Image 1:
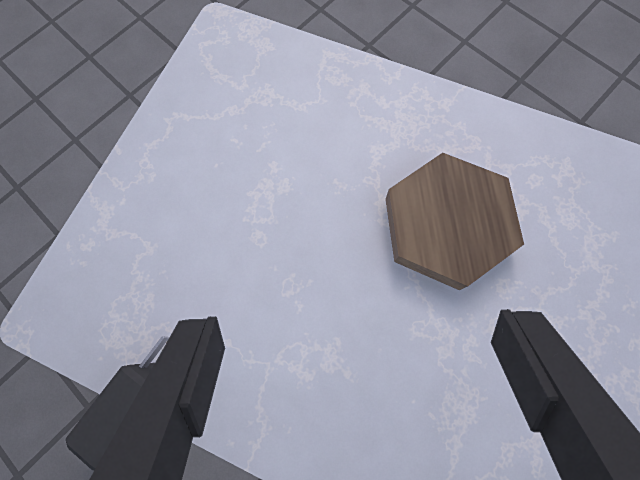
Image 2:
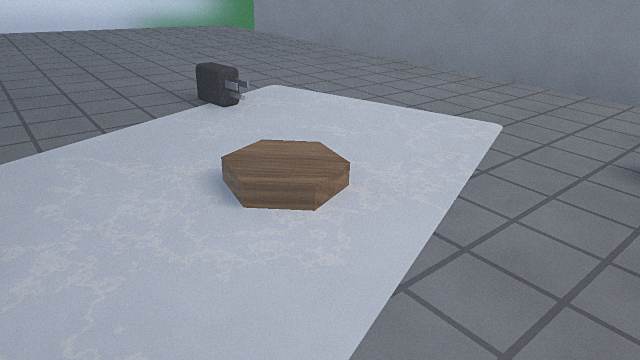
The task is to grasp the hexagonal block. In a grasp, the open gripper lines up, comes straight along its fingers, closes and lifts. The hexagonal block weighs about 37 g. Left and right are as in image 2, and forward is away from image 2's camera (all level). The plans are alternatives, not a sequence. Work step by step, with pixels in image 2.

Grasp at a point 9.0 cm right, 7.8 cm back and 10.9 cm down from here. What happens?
Open fingertips: [335, 188] and [341, 145]
Their height above the table: 1.7 cm
Way in: clear.
The fingers overlap it by 0.4 cm from their tips.
They meet a corner or a slope.
That's too steep for friction to hold.
Answer: It slips out as the fingers close.

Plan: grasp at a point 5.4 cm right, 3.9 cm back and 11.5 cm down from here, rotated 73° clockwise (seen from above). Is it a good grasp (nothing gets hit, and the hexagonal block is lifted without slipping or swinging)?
Open fingertips: [234, 149] and [330, 146]
Their height above the table: 1.1 cm
Way in: clear.
The fingers overlap it by 0.8 cm from their tips.
They meet a corner or a slope.
That's too steep for friction to hold.
Answer: No
